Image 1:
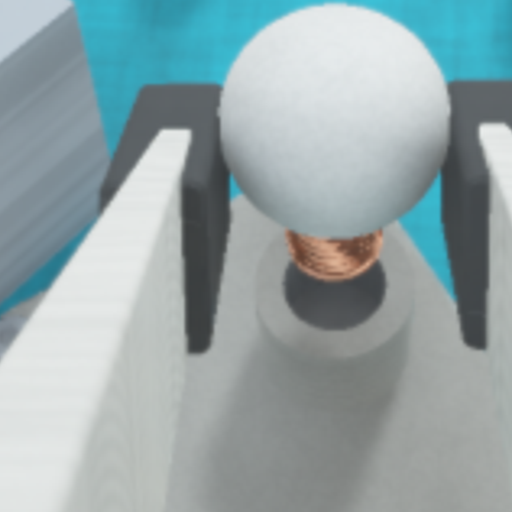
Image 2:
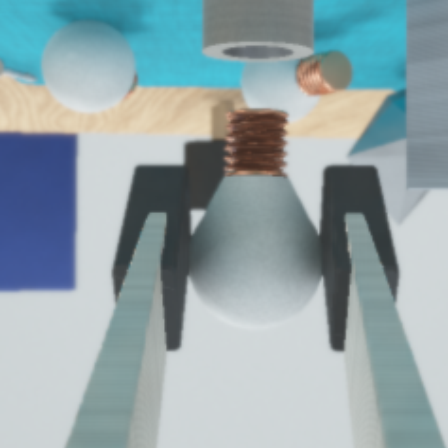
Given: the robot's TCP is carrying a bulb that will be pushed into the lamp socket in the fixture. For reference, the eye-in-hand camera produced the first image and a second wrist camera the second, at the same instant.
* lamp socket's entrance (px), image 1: (334, 283)
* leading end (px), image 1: (334, 238)
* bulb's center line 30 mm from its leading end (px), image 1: (335, 104)
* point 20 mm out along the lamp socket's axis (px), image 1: (333, 200)
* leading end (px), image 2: (257, 112)
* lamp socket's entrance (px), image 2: (257, 52)
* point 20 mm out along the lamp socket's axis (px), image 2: (257, 161)
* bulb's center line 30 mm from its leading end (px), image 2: (255, 277)
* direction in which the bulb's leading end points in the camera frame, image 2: [0.01, -1.00, 0.08]
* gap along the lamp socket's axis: 11.0 mm
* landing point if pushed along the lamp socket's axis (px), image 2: (258, 52)
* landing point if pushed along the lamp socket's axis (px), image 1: (334, 281)
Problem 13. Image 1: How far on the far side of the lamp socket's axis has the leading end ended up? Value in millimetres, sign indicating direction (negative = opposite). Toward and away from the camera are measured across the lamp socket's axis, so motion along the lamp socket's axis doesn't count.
0.2
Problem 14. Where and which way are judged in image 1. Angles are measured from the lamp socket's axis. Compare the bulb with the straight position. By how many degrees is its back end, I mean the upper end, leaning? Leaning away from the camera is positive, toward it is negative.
-2.5°
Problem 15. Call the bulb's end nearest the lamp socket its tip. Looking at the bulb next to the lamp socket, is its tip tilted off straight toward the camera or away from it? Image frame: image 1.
Its tip is tilted off away from the camera.
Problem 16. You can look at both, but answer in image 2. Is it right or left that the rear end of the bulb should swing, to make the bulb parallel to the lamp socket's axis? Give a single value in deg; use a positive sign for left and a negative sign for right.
-0.5
